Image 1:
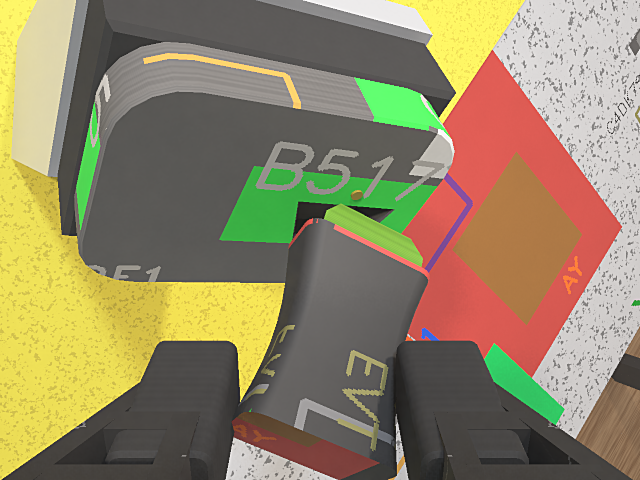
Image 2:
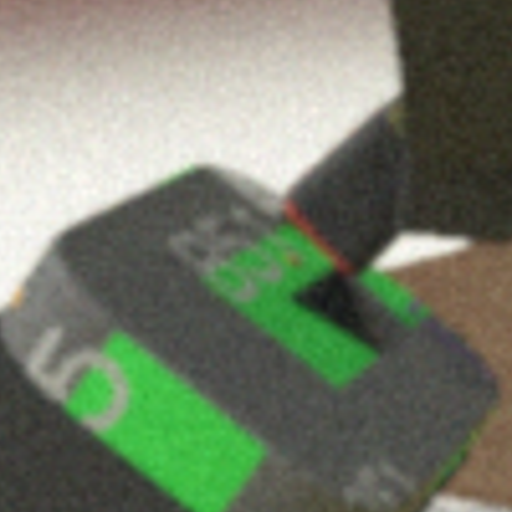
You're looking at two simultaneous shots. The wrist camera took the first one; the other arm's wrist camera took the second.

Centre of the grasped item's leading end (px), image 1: (366, 232)
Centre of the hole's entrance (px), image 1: (335, 226)
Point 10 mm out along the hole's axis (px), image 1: (353, 272)
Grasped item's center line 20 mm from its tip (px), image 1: (338, 338)
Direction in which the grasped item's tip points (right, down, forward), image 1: [0.24, -0.77, 0.59]
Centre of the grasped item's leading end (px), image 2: (341, 217)
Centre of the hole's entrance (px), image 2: (356, 311)
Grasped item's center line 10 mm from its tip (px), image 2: (391, 170)
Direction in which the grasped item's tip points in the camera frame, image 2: [-0.49, 0.43, 0.76]
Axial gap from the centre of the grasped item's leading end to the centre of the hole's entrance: 7.1 mm
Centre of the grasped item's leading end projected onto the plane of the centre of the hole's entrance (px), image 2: (303, 270)
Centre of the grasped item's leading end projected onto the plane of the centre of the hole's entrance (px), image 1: (352, 200)
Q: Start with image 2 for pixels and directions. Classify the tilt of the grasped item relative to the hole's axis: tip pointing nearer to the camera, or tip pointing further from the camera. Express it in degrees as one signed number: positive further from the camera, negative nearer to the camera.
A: 30
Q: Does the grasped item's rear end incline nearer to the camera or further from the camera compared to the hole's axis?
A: Nearer
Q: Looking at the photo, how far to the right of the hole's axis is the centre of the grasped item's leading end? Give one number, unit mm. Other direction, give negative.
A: -6.9
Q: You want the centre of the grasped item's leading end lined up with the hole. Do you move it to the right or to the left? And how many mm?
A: 6.9 mm right
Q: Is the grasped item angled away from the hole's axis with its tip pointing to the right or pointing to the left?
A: Left
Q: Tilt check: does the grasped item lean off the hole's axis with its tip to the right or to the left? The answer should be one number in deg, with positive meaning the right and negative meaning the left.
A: -8
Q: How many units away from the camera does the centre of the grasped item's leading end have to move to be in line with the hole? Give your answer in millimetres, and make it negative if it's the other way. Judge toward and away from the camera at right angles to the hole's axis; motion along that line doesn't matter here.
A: -0.7
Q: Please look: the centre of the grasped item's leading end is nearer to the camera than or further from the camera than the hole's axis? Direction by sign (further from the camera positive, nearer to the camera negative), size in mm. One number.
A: 0.7
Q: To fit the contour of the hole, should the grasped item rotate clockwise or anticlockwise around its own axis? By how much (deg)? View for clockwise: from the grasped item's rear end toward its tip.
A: 0°
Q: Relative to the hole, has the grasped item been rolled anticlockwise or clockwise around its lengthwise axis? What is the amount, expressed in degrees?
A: 0°
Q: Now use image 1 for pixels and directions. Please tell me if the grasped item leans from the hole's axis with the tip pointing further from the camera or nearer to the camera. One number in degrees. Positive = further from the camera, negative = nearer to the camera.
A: 11
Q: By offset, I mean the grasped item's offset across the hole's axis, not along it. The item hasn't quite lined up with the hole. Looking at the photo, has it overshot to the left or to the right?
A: It has overshot to the right.
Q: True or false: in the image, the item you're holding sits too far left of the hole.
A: False
